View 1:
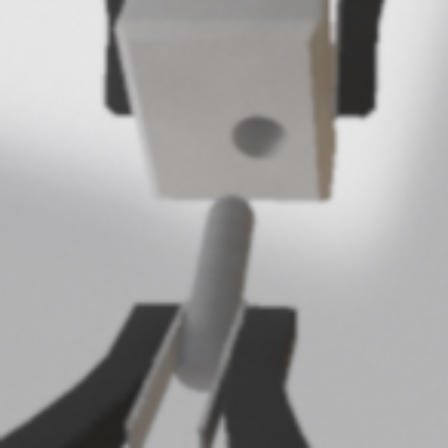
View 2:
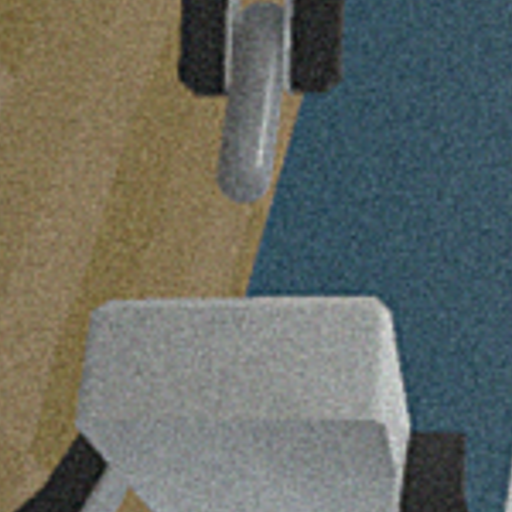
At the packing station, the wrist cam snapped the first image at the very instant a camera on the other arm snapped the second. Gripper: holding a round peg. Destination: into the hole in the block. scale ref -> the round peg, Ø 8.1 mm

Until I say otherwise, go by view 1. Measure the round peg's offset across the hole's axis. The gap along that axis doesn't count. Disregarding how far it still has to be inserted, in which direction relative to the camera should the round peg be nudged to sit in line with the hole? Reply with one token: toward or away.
away
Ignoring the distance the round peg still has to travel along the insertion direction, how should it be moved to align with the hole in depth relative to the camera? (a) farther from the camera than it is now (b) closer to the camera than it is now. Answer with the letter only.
a
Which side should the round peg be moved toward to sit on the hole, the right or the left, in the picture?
right
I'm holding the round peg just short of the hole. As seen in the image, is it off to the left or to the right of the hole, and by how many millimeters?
To the left, 2.3 mm
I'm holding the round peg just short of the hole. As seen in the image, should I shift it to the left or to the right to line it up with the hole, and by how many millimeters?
To the right, 2.3 mm
